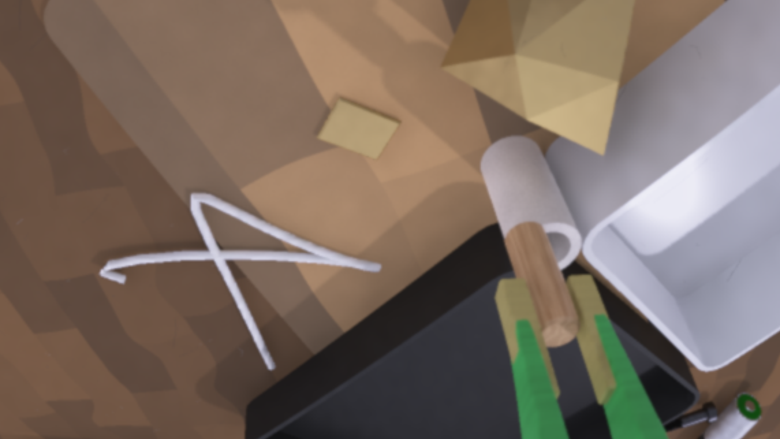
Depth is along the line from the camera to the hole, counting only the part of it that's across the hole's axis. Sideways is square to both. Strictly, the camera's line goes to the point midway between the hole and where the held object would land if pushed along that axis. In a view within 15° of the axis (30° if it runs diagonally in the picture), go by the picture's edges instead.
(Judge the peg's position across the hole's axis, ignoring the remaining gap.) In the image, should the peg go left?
No

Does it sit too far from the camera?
No.

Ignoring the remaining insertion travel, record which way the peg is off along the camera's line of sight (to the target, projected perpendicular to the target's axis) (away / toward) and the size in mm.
Toward, 9.6 mm
